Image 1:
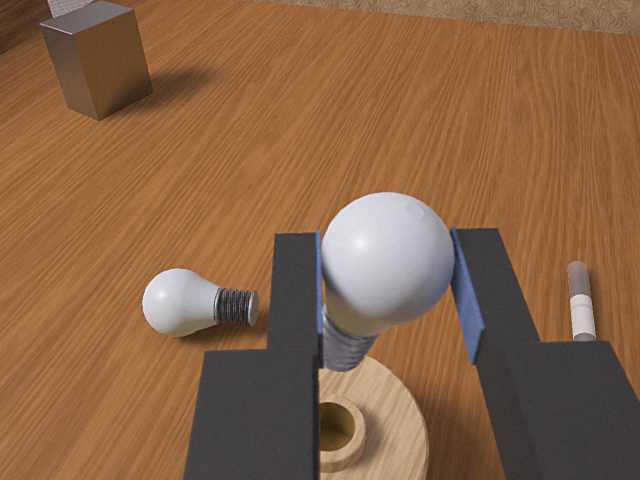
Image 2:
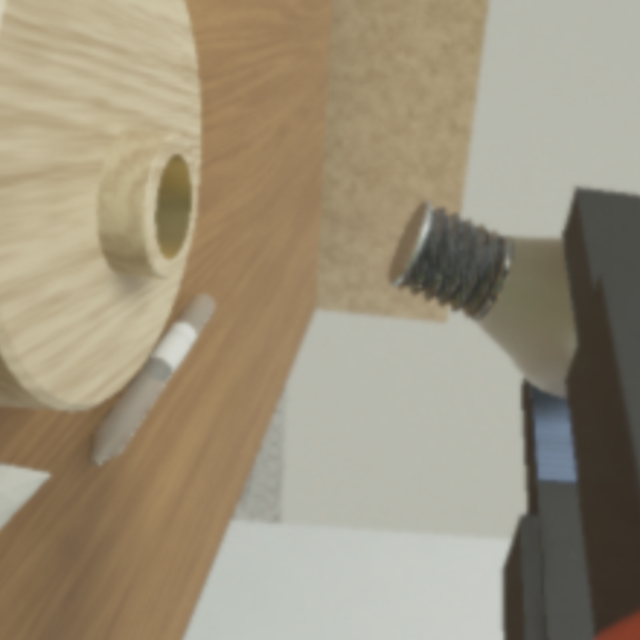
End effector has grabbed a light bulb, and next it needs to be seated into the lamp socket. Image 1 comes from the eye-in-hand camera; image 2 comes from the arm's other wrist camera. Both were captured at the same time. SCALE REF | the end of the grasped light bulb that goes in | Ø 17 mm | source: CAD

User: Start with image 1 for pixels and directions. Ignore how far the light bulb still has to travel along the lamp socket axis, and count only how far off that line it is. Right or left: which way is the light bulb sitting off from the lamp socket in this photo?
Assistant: right
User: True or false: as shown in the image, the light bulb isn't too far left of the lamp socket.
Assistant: True
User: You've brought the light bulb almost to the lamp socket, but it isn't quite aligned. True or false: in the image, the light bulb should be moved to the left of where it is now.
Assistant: True
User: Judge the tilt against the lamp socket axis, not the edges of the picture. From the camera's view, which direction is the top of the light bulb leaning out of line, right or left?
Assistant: Right
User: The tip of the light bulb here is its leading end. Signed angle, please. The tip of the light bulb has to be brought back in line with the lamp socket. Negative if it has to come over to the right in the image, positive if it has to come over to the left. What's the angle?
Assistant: -20.1°
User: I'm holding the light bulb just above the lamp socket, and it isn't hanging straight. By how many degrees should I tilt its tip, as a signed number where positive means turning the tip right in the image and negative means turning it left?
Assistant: 20.1°
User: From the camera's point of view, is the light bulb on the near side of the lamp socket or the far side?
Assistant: The far side.
